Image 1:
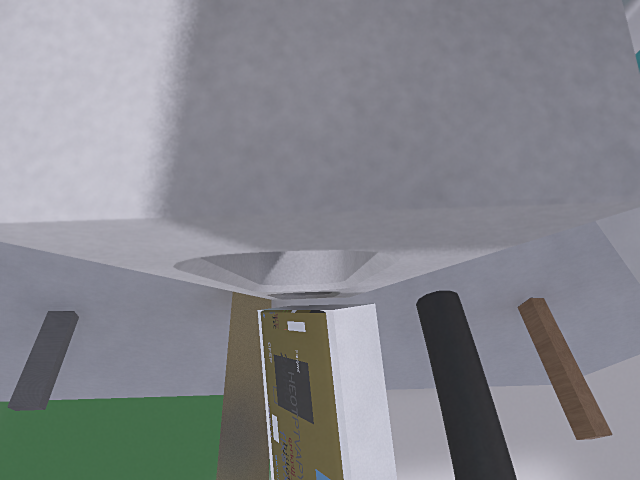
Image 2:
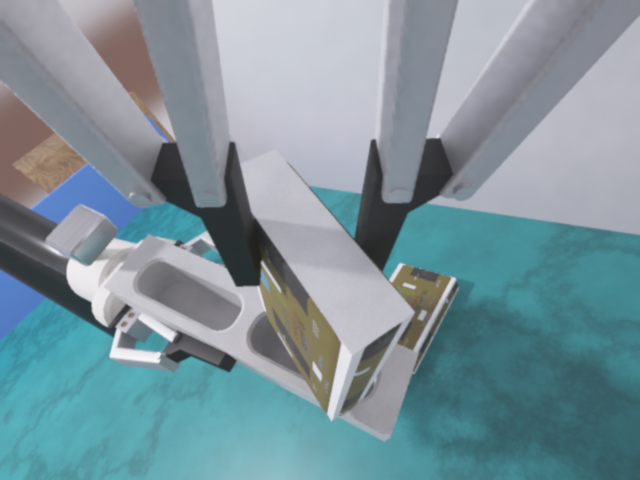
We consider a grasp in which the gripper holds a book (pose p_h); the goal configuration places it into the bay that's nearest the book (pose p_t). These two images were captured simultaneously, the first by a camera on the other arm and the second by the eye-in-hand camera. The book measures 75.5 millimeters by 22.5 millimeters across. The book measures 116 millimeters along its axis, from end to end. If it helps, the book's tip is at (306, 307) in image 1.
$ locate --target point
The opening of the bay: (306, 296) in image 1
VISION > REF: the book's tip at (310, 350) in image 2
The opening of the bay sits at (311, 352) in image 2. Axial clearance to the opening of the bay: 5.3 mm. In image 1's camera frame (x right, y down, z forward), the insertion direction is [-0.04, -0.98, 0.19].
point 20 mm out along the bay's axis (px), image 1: (307, 339)
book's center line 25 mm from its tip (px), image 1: (312, 361)
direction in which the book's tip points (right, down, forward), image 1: [-0.11, -0.99, 0.13]
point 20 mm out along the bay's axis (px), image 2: (307, 343)
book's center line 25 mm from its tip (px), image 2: (309, 335)
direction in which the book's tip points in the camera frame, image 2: [-0.01, 0.57, 0.82]
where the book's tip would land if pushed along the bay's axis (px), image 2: (311, 352)
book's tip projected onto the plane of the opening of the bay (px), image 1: (306, 296)
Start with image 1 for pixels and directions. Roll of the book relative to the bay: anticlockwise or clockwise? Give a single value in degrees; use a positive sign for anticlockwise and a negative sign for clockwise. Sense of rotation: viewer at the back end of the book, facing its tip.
-31
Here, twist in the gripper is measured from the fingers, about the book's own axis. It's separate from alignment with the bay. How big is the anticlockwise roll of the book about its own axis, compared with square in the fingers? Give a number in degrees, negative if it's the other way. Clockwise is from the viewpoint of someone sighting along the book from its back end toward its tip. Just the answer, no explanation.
31
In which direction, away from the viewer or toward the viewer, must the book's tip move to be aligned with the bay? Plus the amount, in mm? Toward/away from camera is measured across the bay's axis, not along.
0 mm
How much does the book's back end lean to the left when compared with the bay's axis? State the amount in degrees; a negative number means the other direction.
-4
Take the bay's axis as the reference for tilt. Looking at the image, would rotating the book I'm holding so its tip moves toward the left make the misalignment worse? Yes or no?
Yes
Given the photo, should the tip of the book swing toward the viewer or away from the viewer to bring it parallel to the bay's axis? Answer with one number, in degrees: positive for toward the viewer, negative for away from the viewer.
-3
